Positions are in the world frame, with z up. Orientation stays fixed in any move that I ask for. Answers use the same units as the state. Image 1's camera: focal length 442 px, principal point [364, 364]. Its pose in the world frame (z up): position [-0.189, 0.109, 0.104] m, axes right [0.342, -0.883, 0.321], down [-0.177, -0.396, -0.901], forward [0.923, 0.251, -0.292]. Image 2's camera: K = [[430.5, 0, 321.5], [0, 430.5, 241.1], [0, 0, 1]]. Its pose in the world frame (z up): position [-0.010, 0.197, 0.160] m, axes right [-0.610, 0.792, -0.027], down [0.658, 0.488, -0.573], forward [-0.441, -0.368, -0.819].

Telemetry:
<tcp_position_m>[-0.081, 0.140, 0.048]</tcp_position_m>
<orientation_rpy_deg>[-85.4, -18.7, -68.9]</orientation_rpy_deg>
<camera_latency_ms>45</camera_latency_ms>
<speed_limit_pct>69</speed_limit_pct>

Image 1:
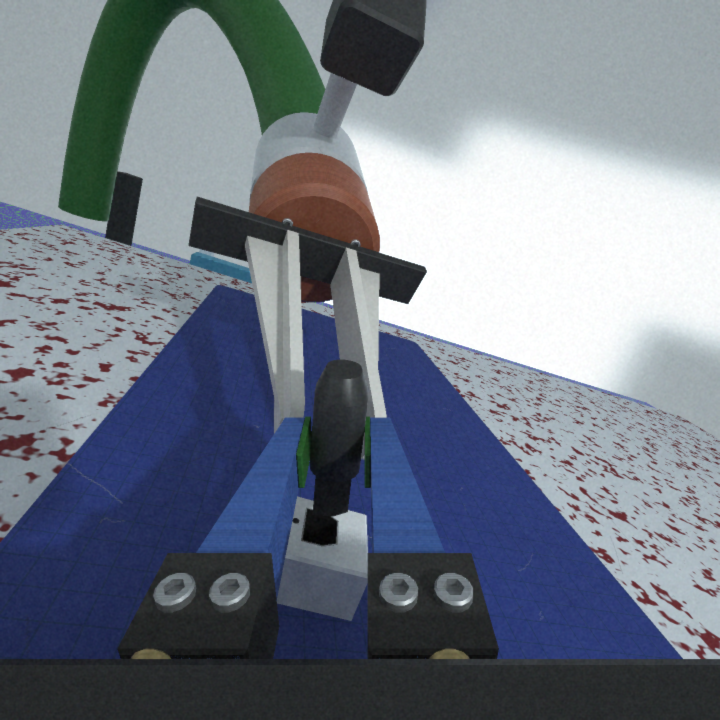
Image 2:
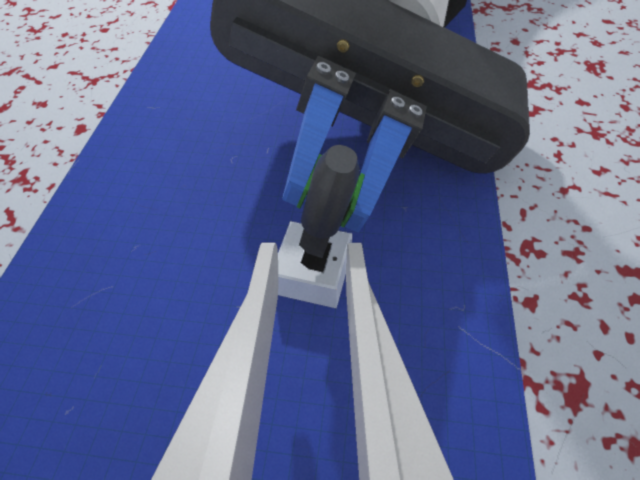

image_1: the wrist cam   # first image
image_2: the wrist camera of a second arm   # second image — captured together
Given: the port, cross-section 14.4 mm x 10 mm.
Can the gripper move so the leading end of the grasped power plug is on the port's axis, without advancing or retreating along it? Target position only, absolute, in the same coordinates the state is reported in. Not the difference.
[-0.081, 0.140, 0.048]
